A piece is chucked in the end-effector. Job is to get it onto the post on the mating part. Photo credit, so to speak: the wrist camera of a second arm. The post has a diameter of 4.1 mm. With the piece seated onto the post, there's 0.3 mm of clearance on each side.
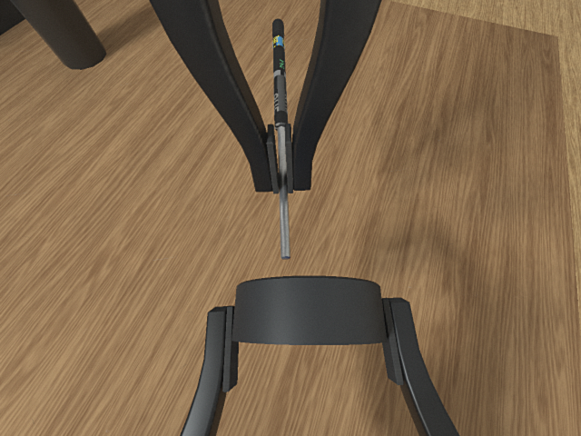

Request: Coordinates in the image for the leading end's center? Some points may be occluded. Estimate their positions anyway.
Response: [307, 287]
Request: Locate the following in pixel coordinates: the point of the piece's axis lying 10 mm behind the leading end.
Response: [307, 313]
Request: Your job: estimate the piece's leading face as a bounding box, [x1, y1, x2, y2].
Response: [237, 275, 379, 294]
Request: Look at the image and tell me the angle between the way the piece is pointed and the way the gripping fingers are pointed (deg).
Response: 3
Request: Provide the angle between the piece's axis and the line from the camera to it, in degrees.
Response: 83
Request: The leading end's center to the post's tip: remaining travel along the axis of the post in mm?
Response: 10.5 mm
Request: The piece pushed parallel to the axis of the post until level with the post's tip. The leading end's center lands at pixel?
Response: [305, 262]
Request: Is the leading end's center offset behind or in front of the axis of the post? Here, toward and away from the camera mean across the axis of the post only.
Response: behind
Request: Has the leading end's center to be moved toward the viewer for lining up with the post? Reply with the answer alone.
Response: yes
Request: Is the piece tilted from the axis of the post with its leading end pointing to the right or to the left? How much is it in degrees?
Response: 3° right
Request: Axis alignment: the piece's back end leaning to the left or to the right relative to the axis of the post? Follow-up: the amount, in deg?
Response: 3° left
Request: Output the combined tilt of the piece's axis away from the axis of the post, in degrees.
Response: 3
